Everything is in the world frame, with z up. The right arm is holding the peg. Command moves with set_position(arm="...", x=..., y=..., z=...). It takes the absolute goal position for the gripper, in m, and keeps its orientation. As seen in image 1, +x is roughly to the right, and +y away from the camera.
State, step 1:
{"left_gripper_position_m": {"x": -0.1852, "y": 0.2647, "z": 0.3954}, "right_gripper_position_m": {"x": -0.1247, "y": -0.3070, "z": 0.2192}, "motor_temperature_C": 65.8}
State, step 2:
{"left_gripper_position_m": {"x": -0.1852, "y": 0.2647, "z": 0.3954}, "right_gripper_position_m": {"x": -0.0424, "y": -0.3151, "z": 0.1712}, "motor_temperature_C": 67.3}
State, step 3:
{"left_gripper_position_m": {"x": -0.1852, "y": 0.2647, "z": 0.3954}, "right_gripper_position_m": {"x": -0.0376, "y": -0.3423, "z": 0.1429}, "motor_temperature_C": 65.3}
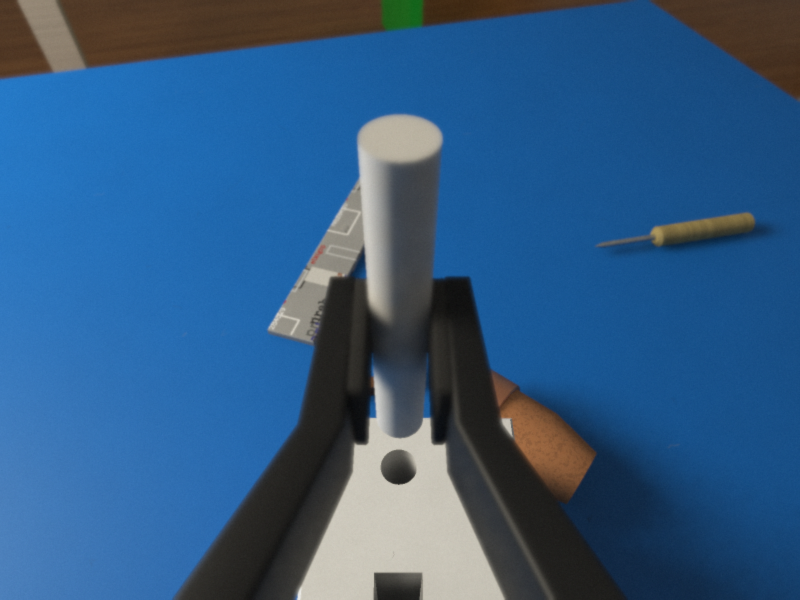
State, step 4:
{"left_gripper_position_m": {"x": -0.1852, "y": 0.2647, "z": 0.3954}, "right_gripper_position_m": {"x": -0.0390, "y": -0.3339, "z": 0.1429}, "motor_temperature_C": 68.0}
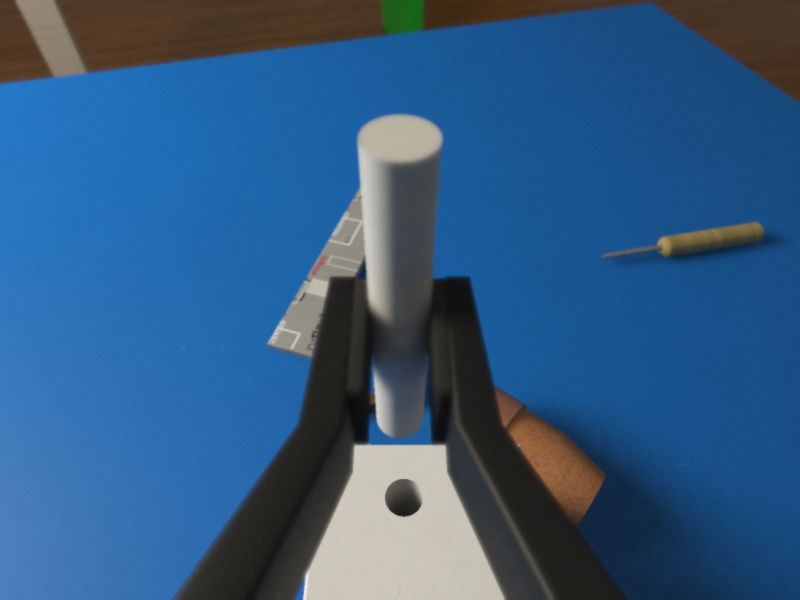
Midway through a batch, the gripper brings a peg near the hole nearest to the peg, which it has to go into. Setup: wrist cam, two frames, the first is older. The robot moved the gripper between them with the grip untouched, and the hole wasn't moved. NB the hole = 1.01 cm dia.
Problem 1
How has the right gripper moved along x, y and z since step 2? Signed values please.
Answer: {"x": 0.0034, "y": -0.0188, "z": -0.0283}
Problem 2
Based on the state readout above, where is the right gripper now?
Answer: {"x": -0.0390, "y": -0.3339, "z": 0.1429}
